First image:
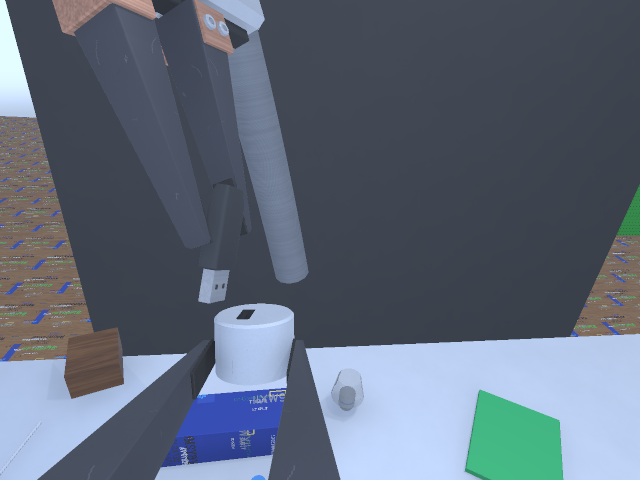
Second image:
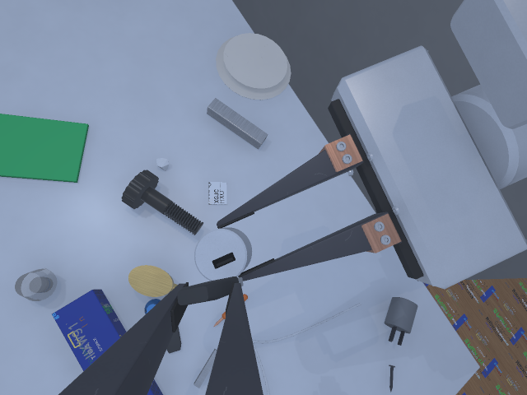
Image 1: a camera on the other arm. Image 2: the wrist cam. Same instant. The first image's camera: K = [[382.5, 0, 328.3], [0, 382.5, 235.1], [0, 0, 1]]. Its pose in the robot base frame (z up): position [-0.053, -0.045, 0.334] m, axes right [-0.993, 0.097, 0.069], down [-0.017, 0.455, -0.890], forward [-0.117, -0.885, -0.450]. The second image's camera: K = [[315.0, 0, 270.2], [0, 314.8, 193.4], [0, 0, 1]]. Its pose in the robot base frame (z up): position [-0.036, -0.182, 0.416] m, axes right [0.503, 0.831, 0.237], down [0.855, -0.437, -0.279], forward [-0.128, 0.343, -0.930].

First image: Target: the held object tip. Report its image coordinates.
(211, 300)

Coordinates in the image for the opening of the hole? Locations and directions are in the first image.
(246, 314)

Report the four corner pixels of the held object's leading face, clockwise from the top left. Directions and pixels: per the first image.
(197, 301), (214, 298), (224, 300), (209, 303)

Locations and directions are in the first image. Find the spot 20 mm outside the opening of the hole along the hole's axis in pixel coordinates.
(244, 260)

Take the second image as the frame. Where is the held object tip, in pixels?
(232, 283)

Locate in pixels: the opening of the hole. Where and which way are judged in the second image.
(223, 260)

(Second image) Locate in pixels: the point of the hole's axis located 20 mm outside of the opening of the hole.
(214, 266)

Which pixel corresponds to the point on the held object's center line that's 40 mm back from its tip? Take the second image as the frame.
(195, 294)

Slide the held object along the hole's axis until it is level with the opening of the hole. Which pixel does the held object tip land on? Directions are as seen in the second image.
(234, 281)

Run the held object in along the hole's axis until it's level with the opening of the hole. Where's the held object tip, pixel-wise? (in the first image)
(212, 314)

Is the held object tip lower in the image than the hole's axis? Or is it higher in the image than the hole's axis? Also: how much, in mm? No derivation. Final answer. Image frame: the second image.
lower, 10.9 mm

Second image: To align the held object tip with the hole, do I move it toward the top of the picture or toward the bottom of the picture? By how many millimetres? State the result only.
up, 10.9 mm

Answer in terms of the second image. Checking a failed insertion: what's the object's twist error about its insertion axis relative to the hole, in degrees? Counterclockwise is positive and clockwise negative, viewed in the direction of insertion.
-12°

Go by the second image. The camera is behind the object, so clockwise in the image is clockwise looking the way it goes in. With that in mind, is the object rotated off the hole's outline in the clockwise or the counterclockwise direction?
It's rotated off in the clockwise direction.

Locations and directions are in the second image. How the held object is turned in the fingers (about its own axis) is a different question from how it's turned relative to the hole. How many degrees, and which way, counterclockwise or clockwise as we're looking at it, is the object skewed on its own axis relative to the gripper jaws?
11 degrees counterclockwise

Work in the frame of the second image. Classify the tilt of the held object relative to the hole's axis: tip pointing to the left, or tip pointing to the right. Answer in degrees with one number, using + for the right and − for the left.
10

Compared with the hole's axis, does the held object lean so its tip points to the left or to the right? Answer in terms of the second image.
right

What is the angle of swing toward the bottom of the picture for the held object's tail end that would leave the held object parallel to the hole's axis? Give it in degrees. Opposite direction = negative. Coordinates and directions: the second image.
5

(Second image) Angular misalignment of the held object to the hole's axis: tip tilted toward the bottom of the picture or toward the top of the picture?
down
